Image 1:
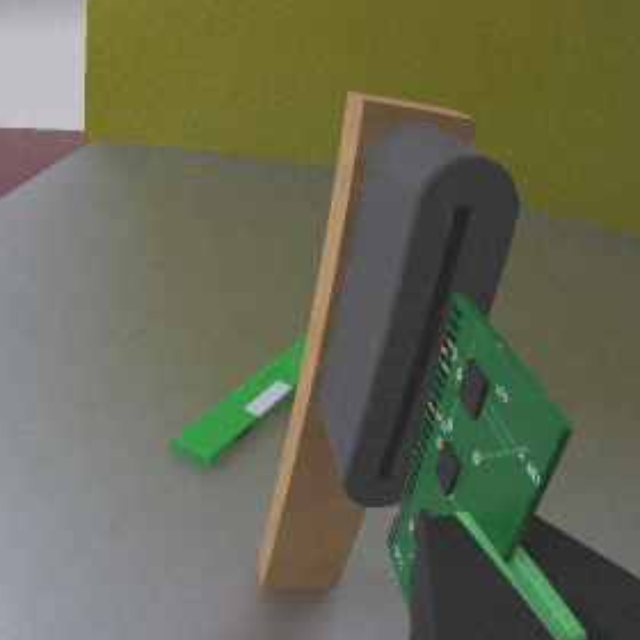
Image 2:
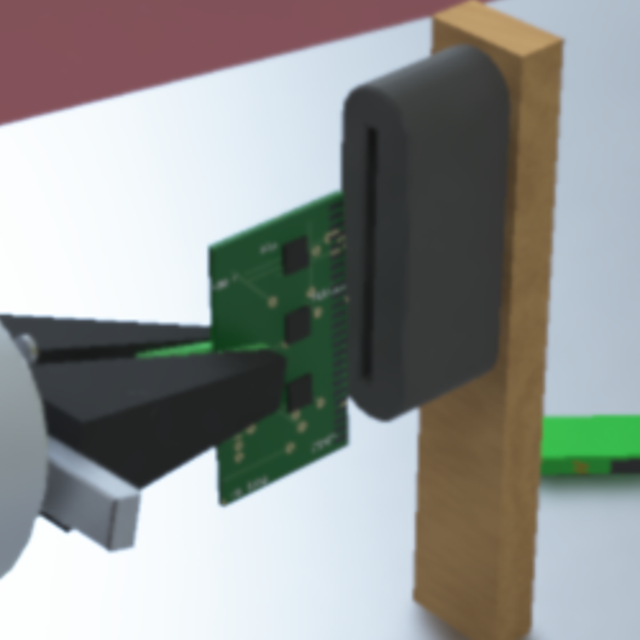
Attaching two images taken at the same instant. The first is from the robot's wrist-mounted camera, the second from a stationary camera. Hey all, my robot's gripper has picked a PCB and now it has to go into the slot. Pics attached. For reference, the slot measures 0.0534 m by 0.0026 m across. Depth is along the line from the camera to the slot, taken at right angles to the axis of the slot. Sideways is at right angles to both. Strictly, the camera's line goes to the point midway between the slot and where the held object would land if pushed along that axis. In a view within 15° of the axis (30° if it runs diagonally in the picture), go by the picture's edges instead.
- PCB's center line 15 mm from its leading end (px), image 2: (284, 347)
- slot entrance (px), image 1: (422, 362)
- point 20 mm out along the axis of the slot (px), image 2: (287, 294)

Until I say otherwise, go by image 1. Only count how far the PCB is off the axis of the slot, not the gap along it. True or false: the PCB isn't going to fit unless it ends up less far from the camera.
True

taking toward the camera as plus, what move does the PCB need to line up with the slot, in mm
+8.5 mm
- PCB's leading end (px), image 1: (422, 435)
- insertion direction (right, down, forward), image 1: [0.00, -0.54, 0.84]
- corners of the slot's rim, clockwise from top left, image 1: (457, 208), (472, 211), (389, 481), (376, 481)
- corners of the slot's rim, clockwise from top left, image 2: (365, 126), (375, 131), (369, 384), (359, 378)

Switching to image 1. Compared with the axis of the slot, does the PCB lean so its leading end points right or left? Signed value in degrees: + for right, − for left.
-1

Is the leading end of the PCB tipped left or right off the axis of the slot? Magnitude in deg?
left, 1 degree
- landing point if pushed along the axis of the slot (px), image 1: (411, 412)

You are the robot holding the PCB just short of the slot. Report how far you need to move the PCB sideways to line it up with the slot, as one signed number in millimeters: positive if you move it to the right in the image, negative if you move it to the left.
+5.7 mm

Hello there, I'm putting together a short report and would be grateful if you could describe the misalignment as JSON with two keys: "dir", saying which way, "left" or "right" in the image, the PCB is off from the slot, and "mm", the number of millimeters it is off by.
{"dir": "left", "mm": 5.7}
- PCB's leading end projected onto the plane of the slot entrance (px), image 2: (369, 307)
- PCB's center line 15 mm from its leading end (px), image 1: (452, 498)
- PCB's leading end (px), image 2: (344, 319)
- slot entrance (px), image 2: (367, 257)

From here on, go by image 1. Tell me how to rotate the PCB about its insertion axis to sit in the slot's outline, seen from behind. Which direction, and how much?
Clockwise, 4 degrees

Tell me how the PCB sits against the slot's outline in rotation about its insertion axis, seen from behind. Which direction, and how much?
Counterclockwise, 4 degrees
